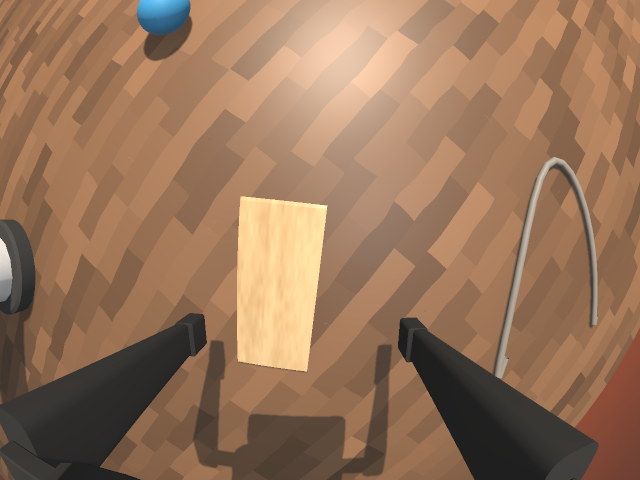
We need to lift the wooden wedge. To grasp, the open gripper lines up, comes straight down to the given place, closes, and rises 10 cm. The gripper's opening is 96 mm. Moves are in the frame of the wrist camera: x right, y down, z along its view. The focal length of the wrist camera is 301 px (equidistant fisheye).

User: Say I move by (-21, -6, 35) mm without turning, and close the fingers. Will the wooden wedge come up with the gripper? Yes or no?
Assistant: Yes

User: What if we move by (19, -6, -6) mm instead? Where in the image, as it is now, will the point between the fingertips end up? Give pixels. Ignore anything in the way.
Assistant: (341, 326)

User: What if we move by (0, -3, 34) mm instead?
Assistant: (303, 311)

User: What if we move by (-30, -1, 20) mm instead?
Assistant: (249, 319)
